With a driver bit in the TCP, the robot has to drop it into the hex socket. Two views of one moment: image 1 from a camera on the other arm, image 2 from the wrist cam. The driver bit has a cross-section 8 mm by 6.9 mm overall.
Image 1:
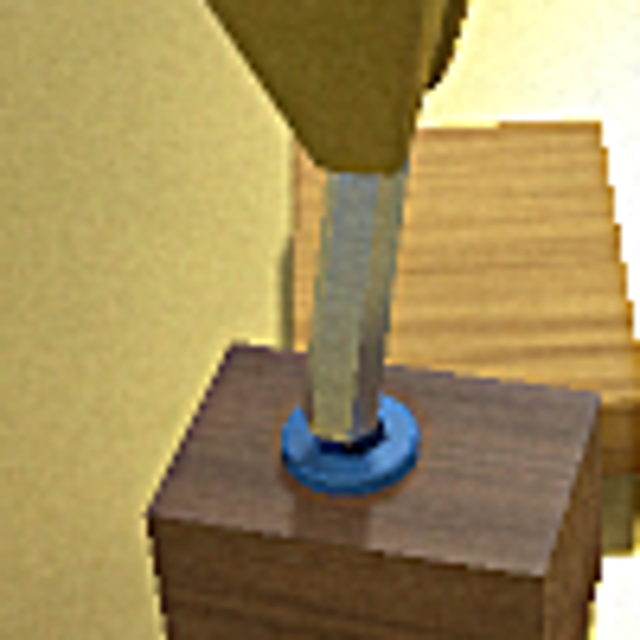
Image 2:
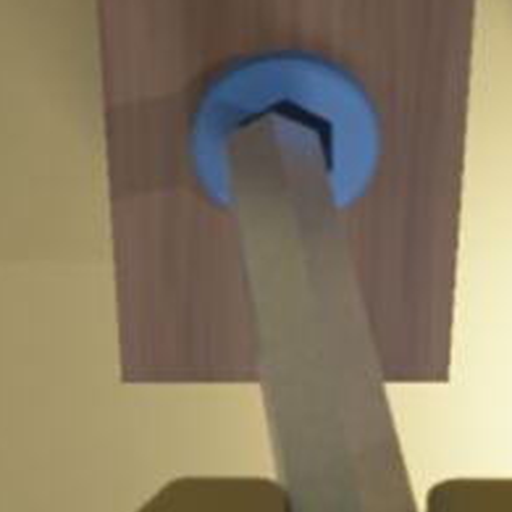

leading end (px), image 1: [339, 424]
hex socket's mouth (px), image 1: [349, 433]
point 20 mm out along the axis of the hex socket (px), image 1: [336, 278]
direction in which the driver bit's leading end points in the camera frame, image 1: [-0.16, 0.84, 0.52]
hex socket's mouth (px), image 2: [285, 148]
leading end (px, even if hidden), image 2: [269, 153]
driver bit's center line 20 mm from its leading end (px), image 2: [307, 327]
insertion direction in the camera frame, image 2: [0.00, -0.50, 0.87]
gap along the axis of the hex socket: 2 mm
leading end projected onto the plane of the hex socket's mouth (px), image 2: [269, 140]
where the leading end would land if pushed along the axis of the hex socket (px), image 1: [340, 439]
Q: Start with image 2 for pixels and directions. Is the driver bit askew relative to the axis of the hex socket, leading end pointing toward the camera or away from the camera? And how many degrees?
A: toward, 7°
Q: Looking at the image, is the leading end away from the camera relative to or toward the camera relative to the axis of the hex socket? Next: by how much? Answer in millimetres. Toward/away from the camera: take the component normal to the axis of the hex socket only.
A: toward, 1 mm
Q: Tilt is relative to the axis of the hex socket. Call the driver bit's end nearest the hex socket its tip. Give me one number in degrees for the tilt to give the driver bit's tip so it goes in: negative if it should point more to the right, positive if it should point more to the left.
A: -7°
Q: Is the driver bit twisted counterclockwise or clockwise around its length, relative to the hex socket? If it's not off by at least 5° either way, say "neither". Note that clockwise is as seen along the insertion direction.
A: neither
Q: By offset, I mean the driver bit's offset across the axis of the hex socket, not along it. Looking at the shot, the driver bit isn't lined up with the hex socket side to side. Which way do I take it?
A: Right
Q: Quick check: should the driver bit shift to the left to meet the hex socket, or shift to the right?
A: It should shift to the right.
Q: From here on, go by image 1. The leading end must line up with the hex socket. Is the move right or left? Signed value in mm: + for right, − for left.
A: 1
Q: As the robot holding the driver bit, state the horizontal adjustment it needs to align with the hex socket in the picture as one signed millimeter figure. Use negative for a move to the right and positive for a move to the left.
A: -1 mm
